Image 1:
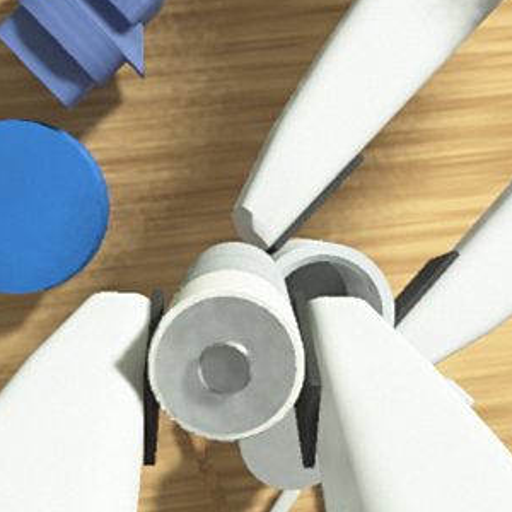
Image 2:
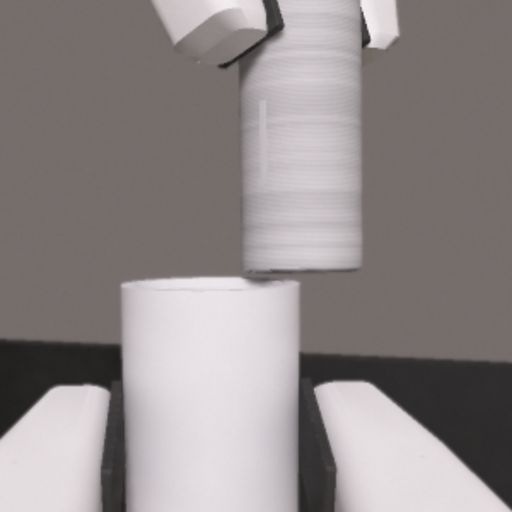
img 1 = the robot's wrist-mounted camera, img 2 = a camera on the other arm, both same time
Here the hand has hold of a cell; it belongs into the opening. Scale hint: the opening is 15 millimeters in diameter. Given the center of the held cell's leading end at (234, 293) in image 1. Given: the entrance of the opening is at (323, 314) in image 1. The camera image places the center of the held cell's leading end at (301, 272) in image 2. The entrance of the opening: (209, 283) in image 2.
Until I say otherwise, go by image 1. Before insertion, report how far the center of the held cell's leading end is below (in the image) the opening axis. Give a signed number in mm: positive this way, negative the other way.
-3.1

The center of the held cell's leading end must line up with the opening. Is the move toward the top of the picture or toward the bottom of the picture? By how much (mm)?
3.1 mm down

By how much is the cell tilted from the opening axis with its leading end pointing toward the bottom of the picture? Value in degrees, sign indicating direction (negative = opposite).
-3.6

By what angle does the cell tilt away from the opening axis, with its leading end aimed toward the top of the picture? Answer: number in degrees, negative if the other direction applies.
+3.6
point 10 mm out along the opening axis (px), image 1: (332, 321)
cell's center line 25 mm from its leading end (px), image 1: (230, 321)
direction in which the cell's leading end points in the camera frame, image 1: [0.02, -0.15, 0.99]
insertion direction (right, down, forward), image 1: [-0.03, -0.08, 1.00]
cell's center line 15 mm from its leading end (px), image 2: (300, 145)
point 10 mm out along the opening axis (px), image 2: (209, 194)
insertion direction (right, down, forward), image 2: [0.01, 0.98, 0.17]
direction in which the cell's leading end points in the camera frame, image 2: [0.02, 1.00, 0.09]
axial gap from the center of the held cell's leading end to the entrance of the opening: 0.7 mm
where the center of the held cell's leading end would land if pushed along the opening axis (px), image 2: (301, 278)
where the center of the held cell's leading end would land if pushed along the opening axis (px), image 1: (233, 292)
